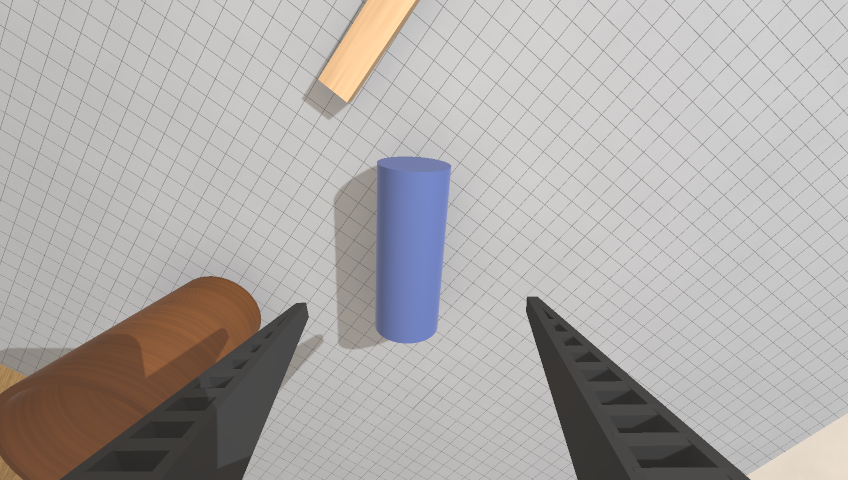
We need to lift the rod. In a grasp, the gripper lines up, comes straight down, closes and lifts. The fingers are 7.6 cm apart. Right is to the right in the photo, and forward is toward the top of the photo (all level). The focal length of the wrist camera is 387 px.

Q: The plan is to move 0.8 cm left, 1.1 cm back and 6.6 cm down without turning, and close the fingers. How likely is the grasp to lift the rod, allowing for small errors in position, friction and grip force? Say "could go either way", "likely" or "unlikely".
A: unlikely
